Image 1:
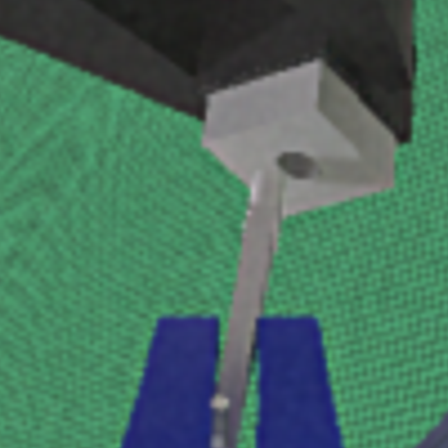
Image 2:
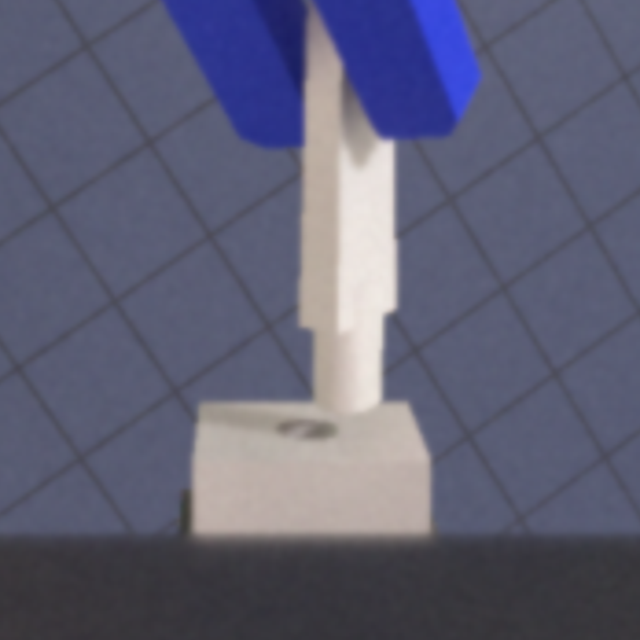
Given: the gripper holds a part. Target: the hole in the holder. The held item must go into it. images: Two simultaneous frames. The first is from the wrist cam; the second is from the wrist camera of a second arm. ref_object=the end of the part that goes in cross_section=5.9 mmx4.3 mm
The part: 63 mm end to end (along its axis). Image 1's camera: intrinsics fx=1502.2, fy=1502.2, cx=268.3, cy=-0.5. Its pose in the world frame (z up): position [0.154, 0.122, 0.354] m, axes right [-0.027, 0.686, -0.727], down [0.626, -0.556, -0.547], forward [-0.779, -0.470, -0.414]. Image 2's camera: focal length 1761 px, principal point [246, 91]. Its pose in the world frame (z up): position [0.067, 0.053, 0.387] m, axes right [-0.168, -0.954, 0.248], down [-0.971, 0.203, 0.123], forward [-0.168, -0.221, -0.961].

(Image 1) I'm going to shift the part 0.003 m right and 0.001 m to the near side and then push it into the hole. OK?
Not yet. Swing the part's rear end 3° right and 4° to the far side, pivoting on its tip. Twist it 34° counterclockwise, as seen from its rear end. Then make that move, and guide it straight in.
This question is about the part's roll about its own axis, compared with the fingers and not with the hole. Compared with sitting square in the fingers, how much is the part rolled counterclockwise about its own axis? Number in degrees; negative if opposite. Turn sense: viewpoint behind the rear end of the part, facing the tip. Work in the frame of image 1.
-1
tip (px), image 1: [270, 181]
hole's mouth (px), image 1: [298, 166]
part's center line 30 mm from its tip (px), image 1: [232, 393]
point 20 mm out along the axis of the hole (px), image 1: [282, 306]
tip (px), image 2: [347, 402]
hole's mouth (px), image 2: [307, 429]
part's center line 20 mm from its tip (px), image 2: [349, 143]
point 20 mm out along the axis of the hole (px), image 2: [308, 170]
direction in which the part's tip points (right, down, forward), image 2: [0.00, 0.99, 0.13]
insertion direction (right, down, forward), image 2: [0.00, 1.00, 0.05]
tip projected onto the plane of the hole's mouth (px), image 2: [347, 433]
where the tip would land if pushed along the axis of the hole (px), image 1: [272, 166]
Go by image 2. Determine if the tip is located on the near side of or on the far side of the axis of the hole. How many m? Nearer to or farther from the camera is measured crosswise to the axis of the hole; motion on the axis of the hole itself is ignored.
near side, 0.001 m
